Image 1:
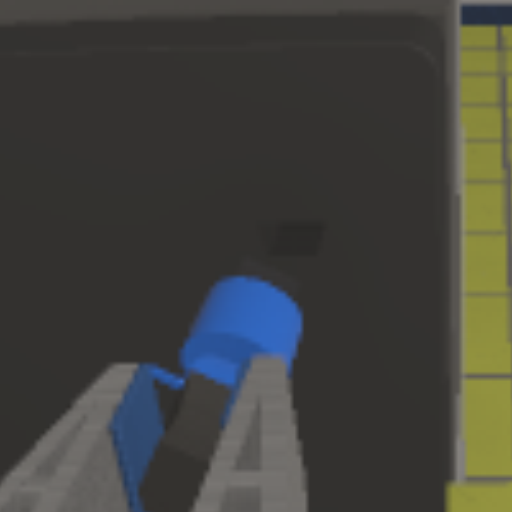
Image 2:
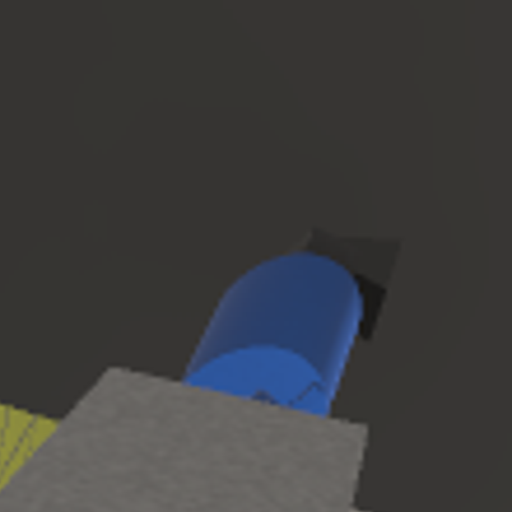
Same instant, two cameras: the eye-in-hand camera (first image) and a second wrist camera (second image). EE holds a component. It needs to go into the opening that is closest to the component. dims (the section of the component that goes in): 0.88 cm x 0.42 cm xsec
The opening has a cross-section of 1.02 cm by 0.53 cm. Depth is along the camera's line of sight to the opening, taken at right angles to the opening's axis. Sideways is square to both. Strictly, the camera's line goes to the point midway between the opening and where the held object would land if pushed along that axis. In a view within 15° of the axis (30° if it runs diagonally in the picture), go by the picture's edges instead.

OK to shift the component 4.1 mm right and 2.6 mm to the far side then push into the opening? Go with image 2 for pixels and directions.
Not yet. Twist the component 27° counterclockwise, as seen from its back end. Then make that move, and slide it straight in.
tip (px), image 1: [267, 280]
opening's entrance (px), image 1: [291, 239]
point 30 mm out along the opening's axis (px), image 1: [256, 332]
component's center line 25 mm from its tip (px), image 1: [235, 362]
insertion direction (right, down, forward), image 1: [-0.01, -0.43, 0.90]
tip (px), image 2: [308, 266]
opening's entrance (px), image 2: [355, 282]
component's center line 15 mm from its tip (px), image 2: [275, 346]
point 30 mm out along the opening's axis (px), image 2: [293, 452]
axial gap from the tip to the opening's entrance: 5.6 mm
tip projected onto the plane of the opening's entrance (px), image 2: [319, 239]
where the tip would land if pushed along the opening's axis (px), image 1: [273, 264]

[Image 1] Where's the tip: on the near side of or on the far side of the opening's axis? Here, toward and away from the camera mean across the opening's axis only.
far side

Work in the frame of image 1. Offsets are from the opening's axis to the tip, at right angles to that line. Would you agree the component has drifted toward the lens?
No
